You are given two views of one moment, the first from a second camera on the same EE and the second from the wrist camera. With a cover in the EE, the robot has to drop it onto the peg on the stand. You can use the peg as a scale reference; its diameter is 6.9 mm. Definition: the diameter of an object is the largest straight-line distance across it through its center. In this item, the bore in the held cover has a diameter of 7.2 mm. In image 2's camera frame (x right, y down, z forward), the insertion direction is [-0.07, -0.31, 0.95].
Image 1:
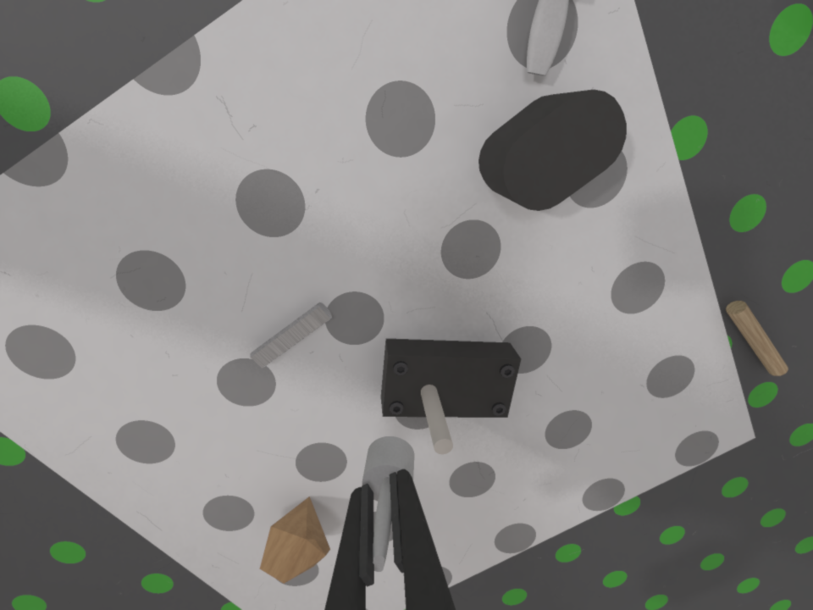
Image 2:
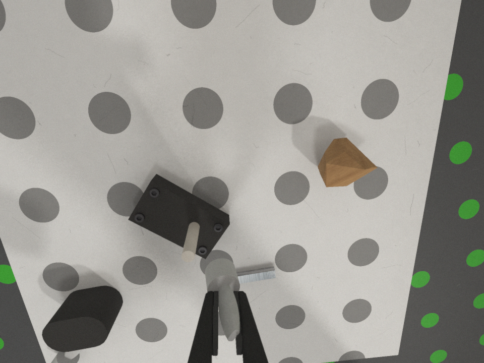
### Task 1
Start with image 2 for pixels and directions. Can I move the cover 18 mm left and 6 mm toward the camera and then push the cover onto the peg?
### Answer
No. Swing the cover's back end 9° left and 3° toward the camera, pivoting on its leading end. Then make that move, and guide it straight on.
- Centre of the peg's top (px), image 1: [443, 446]
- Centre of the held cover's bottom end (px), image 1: [391, 454]
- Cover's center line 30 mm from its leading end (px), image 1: [382, 531]
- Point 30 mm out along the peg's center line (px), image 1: [463, 519]
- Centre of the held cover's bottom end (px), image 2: [220, 270]
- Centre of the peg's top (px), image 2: [188, 256]
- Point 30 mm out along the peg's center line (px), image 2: [179, 297]
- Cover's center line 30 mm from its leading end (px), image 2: [229, 316]
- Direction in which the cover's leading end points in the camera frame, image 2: [-0.21, -0.37, 0.91]
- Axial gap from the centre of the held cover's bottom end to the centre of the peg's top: 1 mm
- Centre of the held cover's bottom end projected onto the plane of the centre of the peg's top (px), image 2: [220, 268]
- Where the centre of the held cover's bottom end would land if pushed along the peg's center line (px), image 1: [390, 451]
